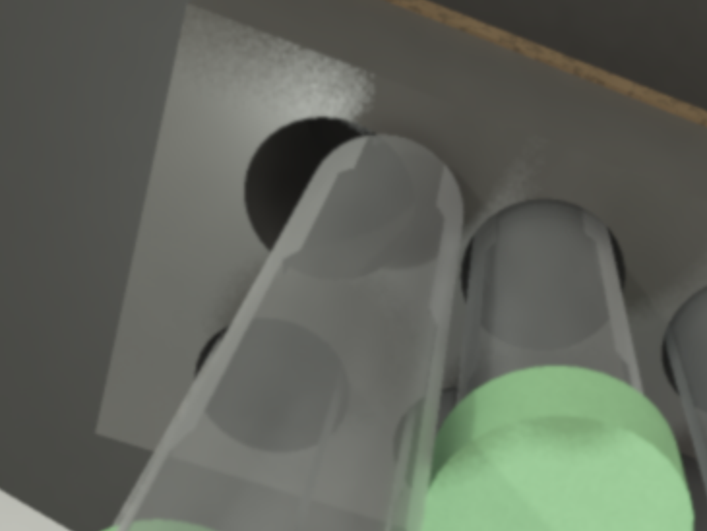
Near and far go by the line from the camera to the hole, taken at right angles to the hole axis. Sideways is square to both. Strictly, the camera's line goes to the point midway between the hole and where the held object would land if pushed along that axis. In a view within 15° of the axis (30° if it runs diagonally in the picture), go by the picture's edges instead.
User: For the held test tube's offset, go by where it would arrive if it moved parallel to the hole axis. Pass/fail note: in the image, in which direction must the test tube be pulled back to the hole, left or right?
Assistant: Left
